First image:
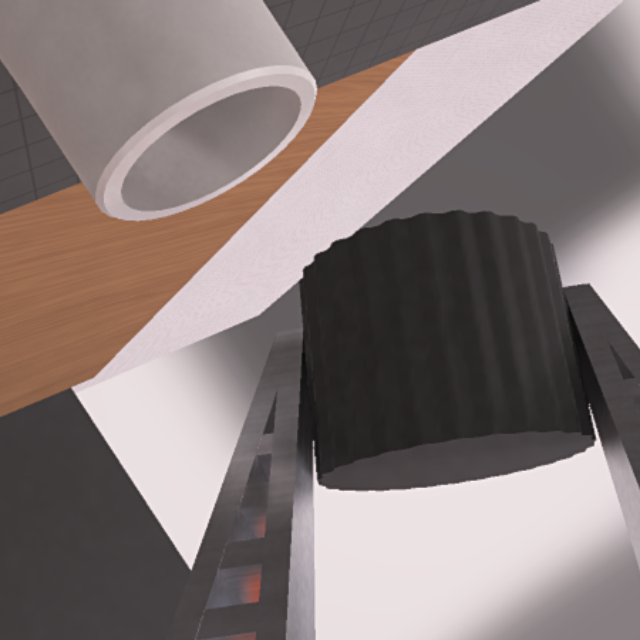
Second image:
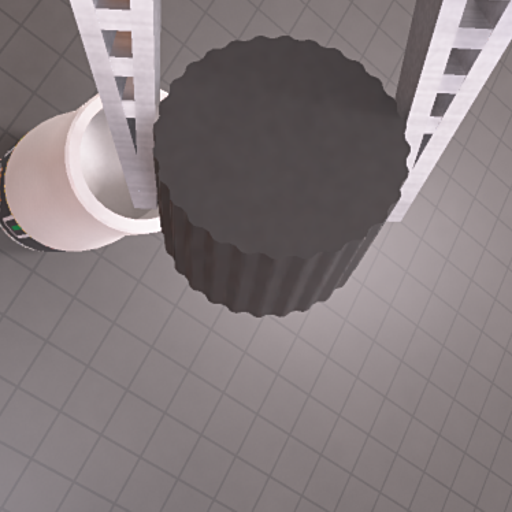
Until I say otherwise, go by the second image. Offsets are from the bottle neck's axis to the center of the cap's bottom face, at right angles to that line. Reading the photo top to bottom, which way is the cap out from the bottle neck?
Toward the bottom

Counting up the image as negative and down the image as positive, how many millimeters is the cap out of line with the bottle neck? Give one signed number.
+15.6 mm

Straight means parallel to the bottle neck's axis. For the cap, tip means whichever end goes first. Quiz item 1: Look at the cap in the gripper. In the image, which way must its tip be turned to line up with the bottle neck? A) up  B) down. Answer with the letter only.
A

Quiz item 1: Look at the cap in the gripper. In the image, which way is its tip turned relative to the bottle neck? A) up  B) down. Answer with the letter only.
B

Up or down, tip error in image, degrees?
Down 25.6°

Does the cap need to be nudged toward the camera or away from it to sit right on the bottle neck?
Toward it

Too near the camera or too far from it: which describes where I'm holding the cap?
Too far from it.

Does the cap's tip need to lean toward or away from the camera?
It needs to lean toward the camera.
